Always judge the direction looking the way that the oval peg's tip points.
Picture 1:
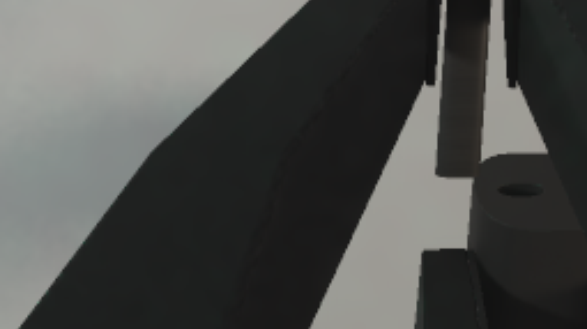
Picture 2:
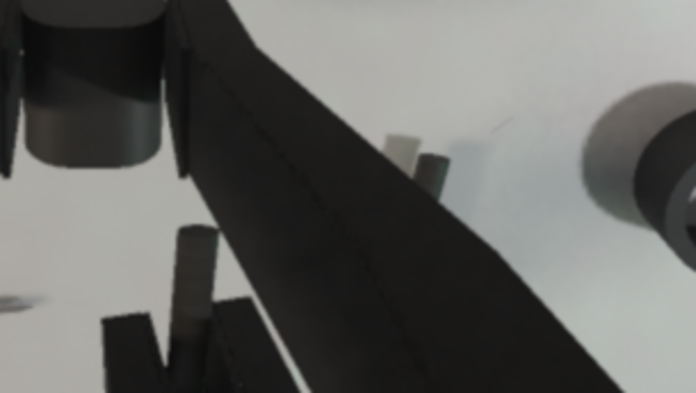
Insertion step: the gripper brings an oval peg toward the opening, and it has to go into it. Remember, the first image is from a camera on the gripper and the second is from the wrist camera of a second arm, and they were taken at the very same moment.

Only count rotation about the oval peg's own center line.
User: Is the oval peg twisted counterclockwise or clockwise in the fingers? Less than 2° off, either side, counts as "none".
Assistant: counterclockwise
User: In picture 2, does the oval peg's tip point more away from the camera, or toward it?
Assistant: toward
